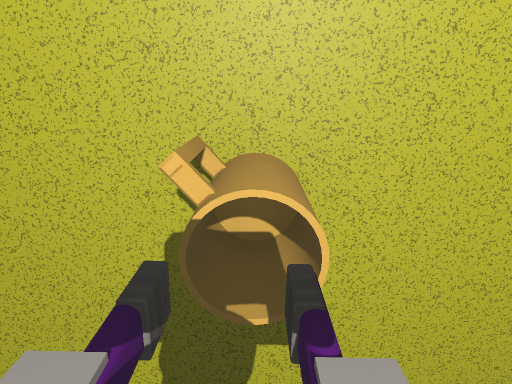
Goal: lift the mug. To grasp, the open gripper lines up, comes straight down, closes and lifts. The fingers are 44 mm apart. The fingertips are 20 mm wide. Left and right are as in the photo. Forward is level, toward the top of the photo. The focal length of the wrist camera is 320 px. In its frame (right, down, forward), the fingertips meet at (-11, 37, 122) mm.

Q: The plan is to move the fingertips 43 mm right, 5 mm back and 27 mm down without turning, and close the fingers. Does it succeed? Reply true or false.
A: false

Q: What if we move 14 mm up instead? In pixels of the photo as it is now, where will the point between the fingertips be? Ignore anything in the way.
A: (224, 312)

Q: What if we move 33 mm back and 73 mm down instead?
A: (239, 266)
